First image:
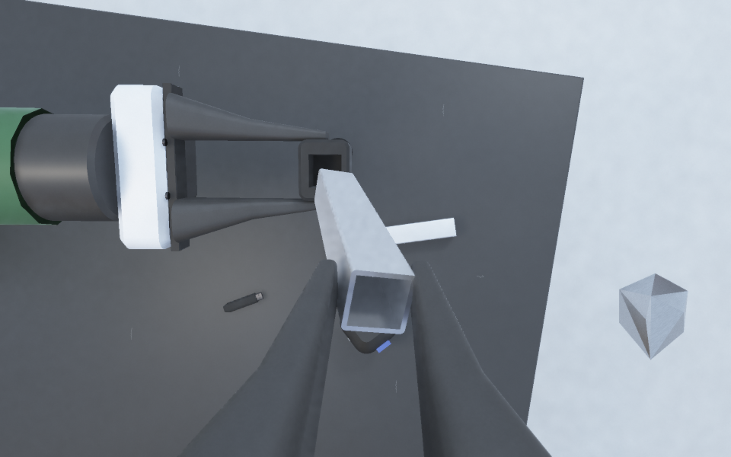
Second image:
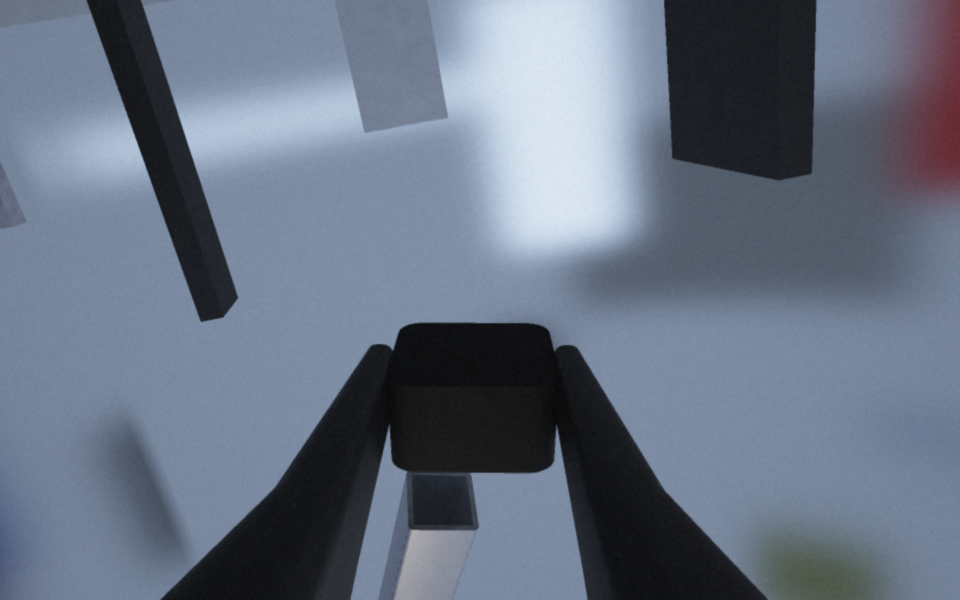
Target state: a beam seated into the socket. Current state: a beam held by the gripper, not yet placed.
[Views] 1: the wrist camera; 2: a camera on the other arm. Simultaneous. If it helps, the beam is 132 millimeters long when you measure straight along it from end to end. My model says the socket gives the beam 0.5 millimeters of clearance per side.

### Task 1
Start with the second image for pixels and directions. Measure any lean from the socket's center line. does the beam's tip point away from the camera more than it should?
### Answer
no

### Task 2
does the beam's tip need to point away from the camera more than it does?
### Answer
yes

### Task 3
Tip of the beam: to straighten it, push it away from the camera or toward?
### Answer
Away

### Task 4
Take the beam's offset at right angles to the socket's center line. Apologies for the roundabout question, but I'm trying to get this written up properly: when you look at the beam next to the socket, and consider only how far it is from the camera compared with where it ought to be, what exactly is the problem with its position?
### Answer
It's too far from the camera

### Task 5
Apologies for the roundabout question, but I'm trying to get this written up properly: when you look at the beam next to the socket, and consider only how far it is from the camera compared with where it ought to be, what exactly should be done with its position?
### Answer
Move it closer to the camera

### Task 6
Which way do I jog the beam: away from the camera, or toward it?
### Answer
toward

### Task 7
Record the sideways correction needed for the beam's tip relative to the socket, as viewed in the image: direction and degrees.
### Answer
Left, 11°

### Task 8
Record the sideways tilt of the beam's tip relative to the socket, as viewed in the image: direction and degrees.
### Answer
Right, 11°

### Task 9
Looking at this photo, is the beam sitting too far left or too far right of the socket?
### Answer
It's sitting too far left.
